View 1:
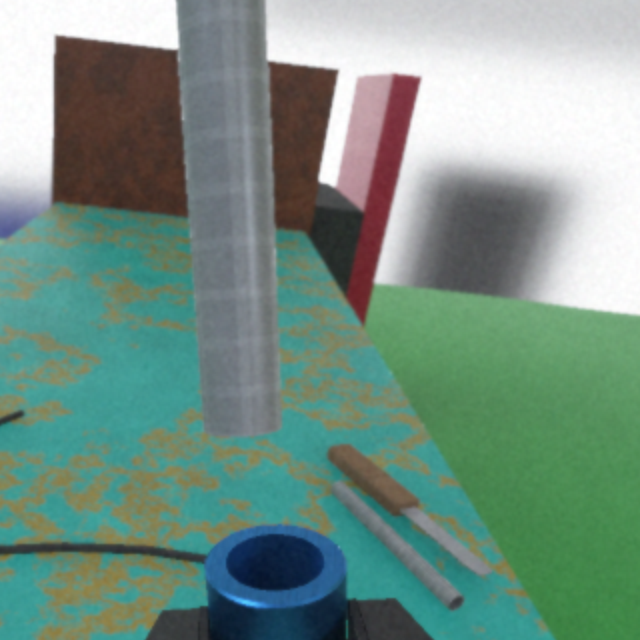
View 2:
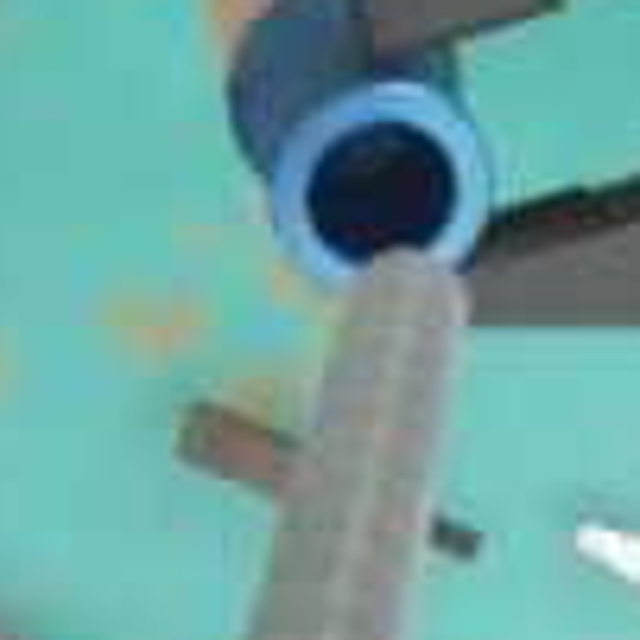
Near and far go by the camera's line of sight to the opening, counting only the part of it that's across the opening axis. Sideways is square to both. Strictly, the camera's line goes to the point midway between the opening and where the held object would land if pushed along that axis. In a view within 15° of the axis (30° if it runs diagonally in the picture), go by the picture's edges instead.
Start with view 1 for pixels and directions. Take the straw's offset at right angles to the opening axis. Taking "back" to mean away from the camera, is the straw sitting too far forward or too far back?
too far back

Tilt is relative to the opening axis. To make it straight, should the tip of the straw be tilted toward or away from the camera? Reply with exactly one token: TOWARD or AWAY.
AWAY

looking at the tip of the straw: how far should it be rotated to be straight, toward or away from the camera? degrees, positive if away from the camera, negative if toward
+12°

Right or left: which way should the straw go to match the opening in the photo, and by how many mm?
Right, 4 mm

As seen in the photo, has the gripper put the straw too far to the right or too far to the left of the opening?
It has put it too far to the left.
